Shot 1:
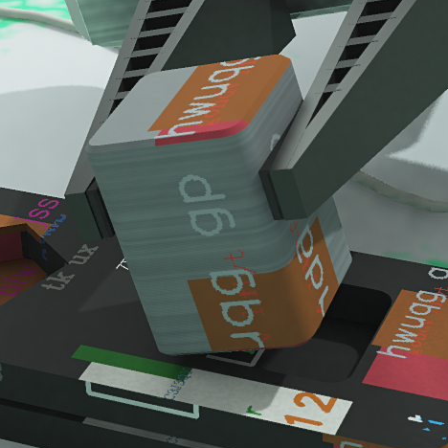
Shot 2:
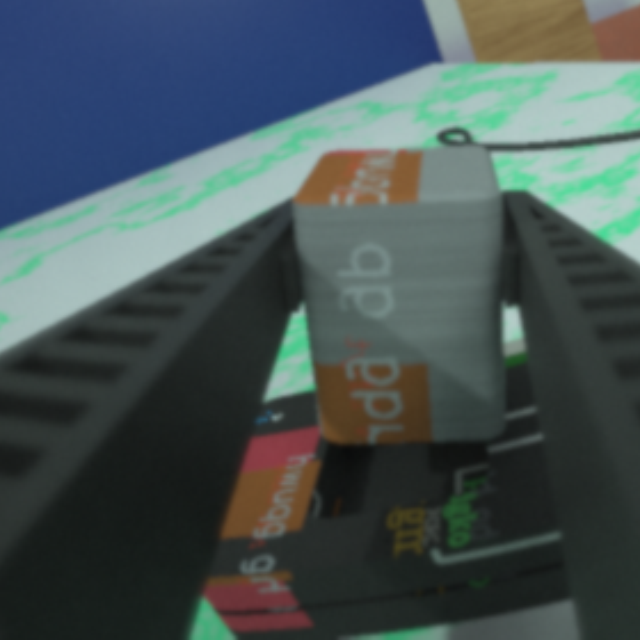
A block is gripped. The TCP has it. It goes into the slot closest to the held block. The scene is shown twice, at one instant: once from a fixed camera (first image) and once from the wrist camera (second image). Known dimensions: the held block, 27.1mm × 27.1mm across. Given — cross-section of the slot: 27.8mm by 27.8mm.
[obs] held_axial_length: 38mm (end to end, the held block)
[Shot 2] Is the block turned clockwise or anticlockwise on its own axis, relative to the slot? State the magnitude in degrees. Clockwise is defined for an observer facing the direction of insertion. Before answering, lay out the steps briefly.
Across its bottom, its midline runs from x=335, y=397 to x=495, y=393
Matched to the slot, that would run from x=336, y=395 to x=495, y=395
So it's rolled about 3° anticlockwise
=> 3° anticlockwise
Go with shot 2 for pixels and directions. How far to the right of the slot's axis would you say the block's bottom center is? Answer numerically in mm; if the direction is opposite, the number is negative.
5.3
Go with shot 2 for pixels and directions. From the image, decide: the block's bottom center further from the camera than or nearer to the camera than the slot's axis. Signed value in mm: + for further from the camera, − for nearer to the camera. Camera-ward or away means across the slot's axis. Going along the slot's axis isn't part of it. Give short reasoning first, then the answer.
Shot 2: bottom at x=414, y=396, slot at x=401, y=449
Shot 1: bottom at x=257, y=307, slot at x=292, y=322
Let g be the gap along the axis, d the offset away from shot 2's camera, and s the offset to the right in shot 2
s ≈ 5.3 mm
In shot 2 it looks 7.1 mm out along the axis: 0.83 g + 0.56 d - 0.01 s = 7.1
In shot 1 it looks 2.5 mm out along the axis: 0.82 g - 0.57 d + 0.02 s = 2.5
Solving: g = 5.8 mm, d = 4.2 mm
=> 4.2
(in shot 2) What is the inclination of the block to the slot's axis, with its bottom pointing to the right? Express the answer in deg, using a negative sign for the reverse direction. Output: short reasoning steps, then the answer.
Bottom at x=414, y=396
30 mm back along its center line: x=403, y=221
If it were straight, that would be at x=347, y=231
The difference has a component of 54.7 px to the right
At about 6.85 px/mm, that's 54.7 / 6.85 = 8.0 mm
Its back end leans asin(8.0 / 30) = 15° that way, so its bottom points to the left
=> -15
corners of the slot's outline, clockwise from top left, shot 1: x=244, y=264, x=397, y=293, x=345, y=386, x=182, y=352
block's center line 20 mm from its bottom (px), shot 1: x=222, y=200
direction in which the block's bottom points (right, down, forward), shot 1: [0.29, 0.87, 0.41]
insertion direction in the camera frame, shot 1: [0.02, 0.86, 0.50]
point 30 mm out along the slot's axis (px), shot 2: x=330, y=288
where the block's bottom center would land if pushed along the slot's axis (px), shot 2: x=426, y=424
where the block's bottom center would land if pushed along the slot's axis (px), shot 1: x=258, y=336
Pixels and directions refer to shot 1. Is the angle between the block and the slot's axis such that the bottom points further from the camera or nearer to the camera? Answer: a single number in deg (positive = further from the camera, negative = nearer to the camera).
-5
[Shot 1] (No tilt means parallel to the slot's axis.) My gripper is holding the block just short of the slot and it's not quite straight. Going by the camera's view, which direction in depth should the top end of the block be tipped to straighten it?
Toward the camera
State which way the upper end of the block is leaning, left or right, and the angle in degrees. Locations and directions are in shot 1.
Left, 15 degrees
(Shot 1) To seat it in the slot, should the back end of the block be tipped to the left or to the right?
right
